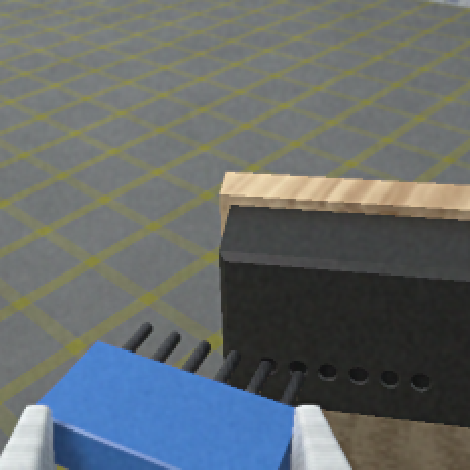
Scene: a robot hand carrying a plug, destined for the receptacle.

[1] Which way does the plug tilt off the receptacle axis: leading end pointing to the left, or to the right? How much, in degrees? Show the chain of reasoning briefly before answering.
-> Leading end at x=220, y=351
20 mm back along its center line: x=168, y=429
If it were straight, that would be at x=197, y=459
The difference has a component of 31.6 px to the left
At about 7.53 px/mm, that's 31.6 / 7.53 = 4.2 mm
Its rear end leans asin(4.2 / 20) = 12° that way, so its leading end points to the right
=> Right, 12°
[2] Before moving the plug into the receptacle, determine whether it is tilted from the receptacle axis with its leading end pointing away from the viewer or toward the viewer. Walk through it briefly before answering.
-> Leading end at x=220, y=351
20 mm back along its center line: x=168, y=429
If it were straight, that would be at x=197, y=459
The difference has a component of 19.5 px toward the viewer
At about 5.99 px/mm, that's 19.5 / 5.99 = 3.3 mm
Its rear end leans asin(3.3 / 20) = 9° that way, so its leading end points away from the viewer
=> Away
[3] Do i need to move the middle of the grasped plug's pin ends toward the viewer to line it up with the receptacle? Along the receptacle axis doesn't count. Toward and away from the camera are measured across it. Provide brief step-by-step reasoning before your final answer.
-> Leading end at x=220, y=351, receptacle at x=343, y=374
Gap along the axis ≈ 11.4 mm
Pushed straight in, it lands at x=230, y=304
Its miss has a component of 48.8 px toward the viewer
Scale that way ≈ 4.9 px/mm
Offset = 48.8 / 4.9 = 10.0 mm
=> No
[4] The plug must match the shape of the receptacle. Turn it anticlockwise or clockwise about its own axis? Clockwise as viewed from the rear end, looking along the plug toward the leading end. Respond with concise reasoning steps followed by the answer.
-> Across its leading end, its midline runs from x=143, y=326 to x=303, y=378
Matched to the receptacle, that would run from x=143, y=333 to x=303, y=371
So it's rolled about 5° clockwise
=> Anticlockwise
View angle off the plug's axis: 36°
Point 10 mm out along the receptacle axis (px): x=343, y=421
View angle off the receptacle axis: 42°
